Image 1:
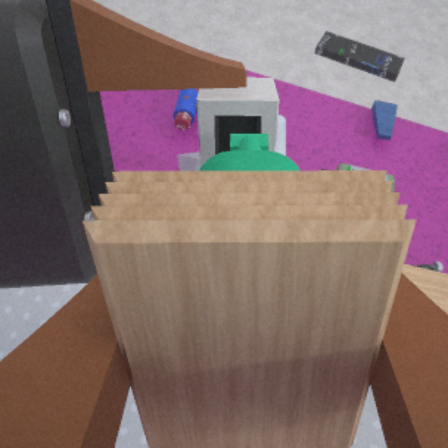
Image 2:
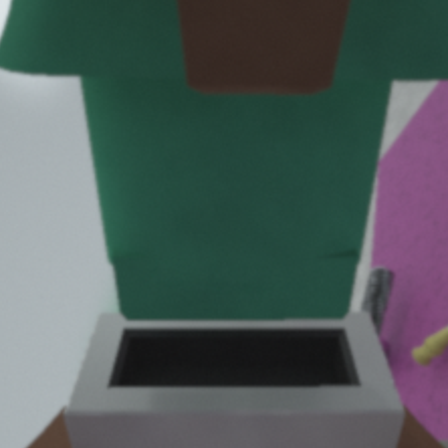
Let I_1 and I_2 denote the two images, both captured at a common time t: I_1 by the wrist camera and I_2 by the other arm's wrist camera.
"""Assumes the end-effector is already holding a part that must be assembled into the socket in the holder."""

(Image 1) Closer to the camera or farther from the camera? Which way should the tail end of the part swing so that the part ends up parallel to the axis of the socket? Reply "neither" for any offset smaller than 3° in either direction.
neither
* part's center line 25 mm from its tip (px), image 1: (249, 229)
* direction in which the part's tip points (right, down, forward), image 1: [-0.01, -0.55, 0.83]
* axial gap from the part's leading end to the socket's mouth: 7.1 mm
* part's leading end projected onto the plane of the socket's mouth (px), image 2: (234, 341)
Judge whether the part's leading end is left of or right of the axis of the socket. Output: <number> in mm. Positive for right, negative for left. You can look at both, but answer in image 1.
3.5
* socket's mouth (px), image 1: (237, 168)
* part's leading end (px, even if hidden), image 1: (249, 179)
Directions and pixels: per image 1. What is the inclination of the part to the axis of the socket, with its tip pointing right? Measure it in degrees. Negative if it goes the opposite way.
1.3
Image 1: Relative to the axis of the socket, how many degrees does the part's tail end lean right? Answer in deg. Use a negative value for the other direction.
-1.3
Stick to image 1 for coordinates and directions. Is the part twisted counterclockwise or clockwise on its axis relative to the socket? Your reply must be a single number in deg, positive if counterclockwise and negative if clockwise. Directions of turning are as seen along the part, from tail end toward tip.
1.2
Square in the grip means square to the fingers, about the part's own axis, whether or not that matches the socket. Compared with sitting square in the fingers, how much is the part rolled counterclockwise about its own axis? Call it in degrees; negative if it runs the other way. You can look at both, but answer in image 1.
0.0
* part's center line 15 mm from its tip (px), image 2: (235, 199)
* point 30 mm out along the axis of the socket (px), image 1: (237, 223)
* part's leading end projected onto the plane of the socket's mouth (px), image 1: (249, 168)
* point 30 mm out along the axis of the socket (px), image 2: (233, 140)
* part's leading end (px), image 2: (234, 300)
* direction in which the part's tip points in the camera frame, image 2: [-0.02, 0.77, 0.64]
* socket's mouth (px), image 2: (234, 355)
